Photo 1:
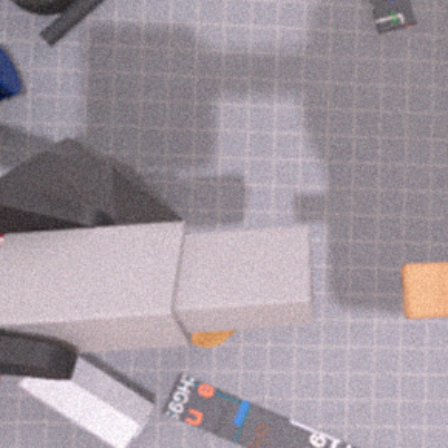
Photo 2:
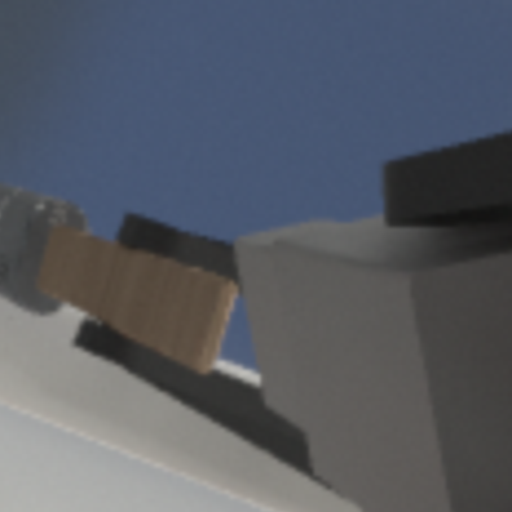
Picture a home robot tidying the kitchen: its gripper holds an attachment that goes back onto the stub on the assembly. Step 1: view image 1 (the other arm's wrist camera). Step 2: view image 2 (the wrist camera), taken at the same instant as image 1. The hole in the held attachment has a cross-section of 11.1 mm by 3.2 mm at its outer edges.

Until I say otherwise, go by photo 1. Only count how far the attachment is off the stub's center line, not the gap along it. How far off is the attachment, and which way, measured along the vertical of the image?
4.1 mm toward the top

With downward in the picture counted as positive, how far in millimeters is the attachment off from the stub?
-4.1 mm

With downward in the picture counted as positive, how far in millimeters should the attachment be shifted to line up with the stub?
+4.1 mm

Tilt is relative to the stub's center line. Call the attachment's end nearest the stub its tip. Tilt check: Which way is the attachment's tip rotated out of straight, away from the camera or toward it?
The tip is rotated 9° toward the camera.
